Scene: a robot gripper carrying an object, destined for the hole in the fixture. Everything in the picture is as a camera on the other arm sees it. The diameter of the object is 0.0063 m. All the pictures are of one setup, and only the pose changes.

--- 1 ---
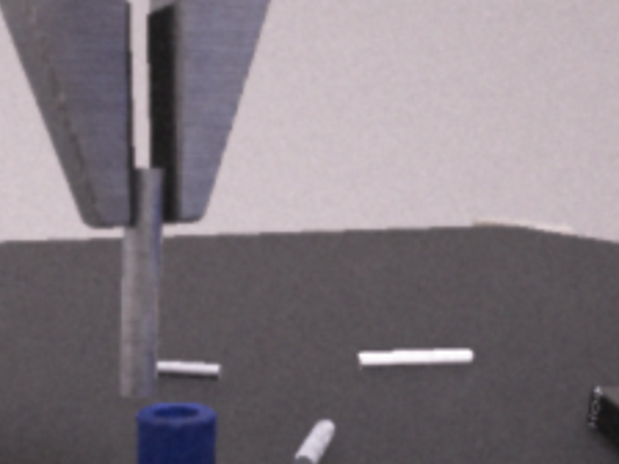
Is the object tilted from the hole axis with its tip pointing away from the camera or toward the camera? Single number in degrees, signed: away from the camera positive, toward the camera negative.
-2

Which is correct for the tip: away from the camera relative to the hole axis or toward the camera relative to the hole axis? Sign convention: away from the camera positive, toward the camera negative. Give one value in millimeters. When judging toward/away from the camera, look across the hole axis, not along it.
+7

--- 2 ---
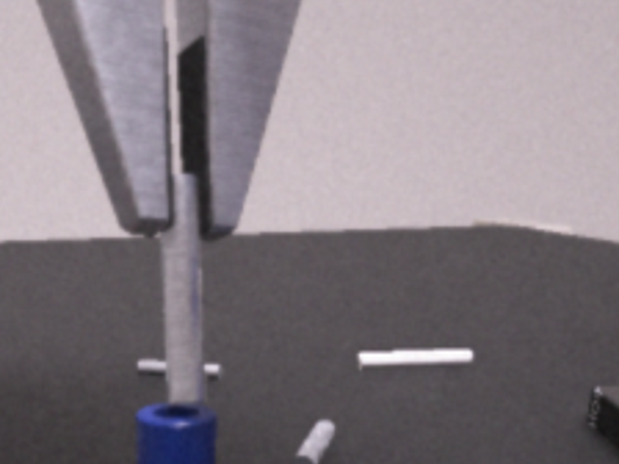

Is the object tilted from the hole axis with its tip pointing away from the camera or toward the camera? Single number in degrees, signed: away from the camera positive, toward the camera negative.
-18

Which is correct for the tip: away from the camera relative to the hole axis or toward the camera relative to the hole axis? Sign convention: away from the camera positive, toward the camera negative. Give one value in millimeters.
+1

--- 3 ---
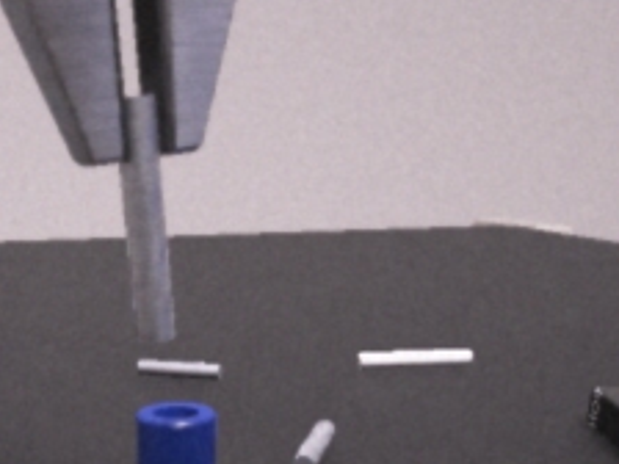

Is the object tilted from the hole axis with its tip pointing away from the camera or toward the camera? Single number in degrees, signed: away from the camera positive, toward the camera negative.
+4

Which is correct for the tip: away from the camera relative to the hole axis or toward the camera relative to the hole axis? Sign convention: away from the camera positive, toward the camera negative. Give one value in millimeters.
+3

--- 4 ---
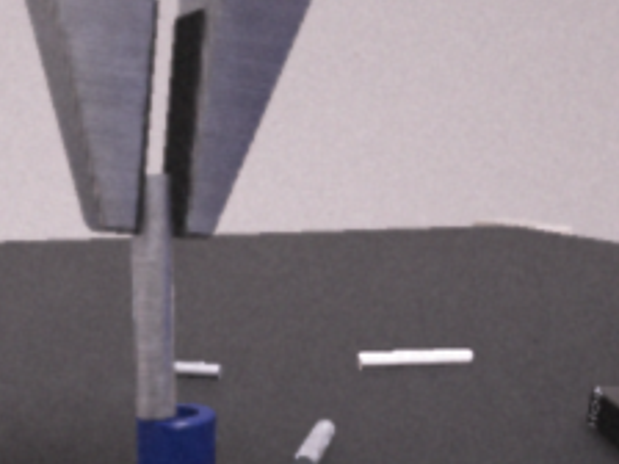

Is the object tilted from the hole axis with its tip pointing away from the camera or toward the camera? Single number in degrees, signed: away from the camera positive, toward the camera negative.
-5

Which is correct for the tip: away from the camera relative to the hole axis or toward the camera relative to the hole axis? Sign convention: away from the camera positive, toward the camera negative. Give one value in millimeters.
-3

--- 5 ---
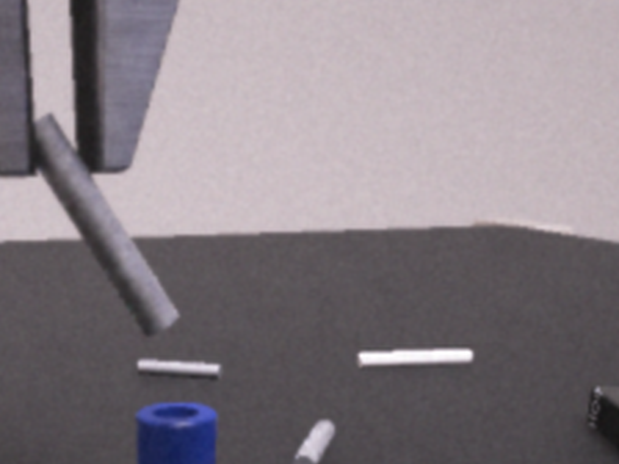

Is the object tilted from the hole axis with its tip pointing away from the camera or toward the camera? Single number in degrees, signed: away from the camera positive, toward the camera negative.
+4

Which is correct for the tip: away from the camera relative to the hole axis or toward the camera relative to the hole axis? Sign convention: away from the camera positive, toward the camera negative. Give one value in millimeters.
+3

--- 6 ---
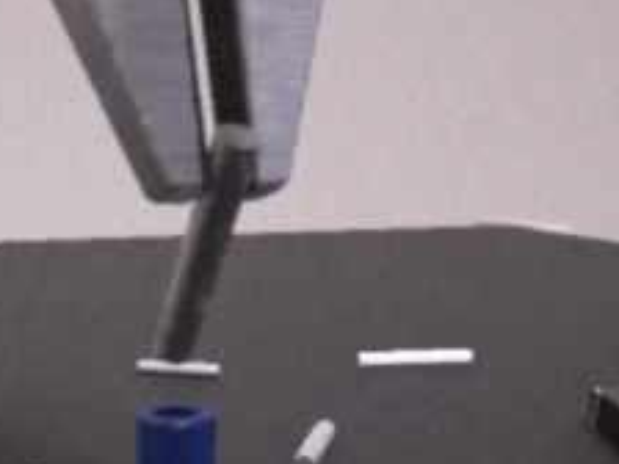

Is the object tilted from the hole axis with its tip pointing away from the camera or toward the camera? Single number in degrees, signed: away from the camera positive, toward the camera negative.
+29

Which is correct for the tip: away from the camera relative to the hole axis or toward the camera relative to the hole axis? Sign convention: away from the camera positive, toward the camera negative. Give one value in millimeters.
0

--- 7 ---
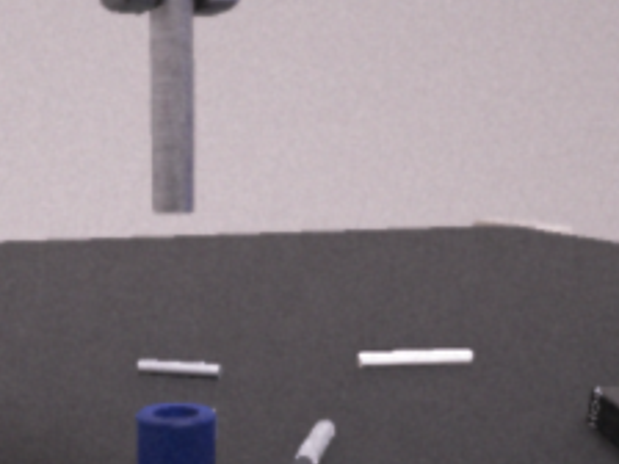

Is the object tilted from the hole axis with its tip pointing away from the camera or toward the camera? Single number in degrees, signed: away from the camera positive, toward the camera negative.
0

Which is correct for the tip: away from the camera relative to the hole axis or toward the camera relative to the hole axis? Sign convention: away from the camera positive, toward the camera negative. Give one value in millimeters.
0

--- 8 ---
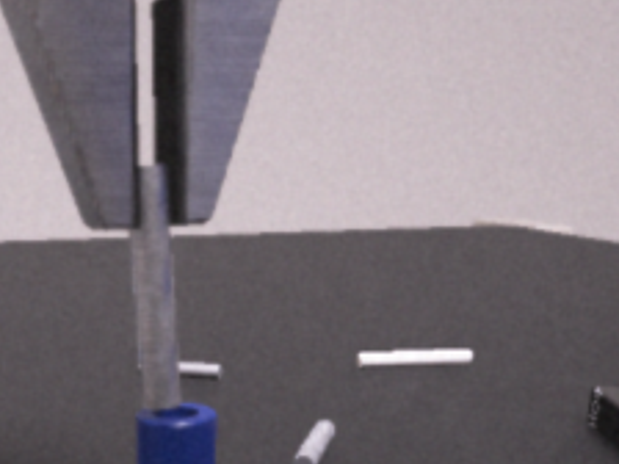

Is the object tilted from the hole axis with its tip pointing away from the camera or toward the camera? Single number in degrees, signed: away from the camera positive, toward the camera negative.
-2

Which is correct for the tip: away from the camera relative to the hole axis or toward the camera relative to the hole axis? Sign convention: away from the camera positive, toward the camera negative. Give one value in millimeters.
-1
